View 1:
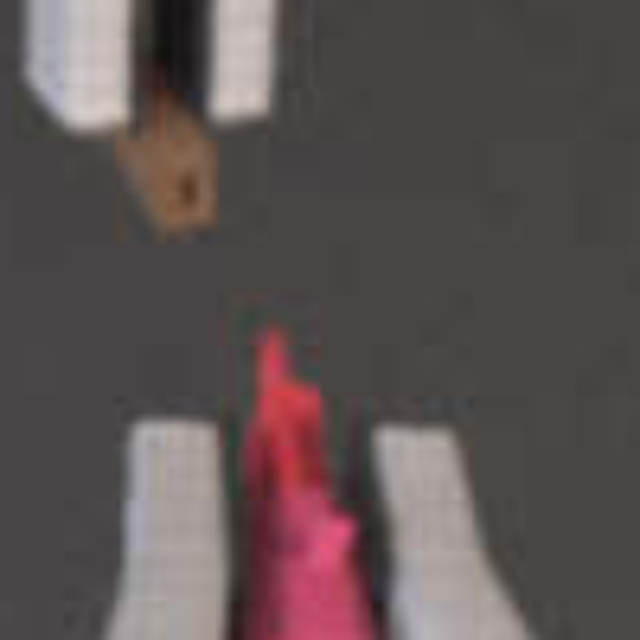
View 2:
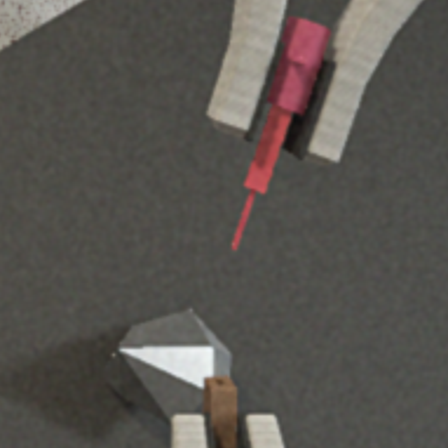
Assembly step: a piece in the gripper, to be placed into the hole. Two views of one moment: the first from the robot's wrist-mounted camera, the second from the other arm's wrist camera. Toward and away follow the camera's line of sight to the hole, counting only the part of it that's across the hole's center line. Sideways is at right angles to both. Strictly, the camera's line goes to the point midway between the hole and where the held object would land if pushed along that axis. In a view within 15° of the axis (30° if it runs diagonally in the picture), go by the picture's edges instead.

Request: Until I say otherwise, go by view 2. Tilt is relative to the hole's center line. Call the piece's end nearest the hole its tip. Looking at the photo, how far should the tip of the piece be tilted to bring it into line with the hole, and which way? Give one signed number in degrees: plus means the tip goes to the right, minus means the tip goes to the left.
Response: 18°
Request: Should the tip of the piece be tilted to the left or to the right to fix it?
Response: The tip should be tilted to the right.
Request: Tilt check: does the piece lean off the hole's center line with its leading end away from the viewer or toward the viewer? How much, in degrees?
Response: 4° away
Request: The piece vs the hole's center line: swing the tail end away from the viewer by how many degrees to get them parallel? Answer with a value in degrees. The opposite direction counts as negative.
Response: +4
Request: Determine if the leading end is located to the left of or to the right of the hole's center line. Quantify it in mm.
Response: 3 mm right
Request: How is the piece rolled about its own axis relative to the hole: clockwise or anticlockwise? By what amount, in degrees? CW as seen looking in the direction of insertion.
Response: Unclear from this view: somewhere between 21° clockwise and 22° anticlockwise. A closer look or another angle would help.
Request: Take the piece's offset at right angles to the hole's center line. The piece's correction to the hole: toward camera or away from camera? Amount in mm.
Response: Away from camera, 2 mm.
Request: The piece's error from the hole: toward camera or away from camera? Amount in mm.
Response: Toward camera, 2 mm.
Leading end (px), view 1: [269, 348]
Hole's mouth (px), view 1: [188, 193]
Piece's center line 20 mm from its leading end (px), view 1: [285, 471]
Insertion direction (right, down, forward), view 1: [-0.28, -0.62, 0.73]
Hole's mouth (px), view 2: [219, 381]
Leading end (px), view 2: [234, 247]
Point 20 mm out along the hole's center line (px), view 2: [220, 291]
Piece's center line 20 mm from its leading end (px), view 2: [265, 155]
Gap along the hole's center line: 29 mm
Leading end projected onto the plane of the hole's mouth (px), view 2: [232, 384]
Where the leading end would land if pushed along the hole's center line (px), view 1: [166, 179]
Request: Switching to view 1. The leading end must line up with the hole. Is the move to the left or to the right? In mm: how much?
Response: 1 mm right
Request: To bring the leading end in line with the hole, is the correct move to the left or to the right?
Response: Right
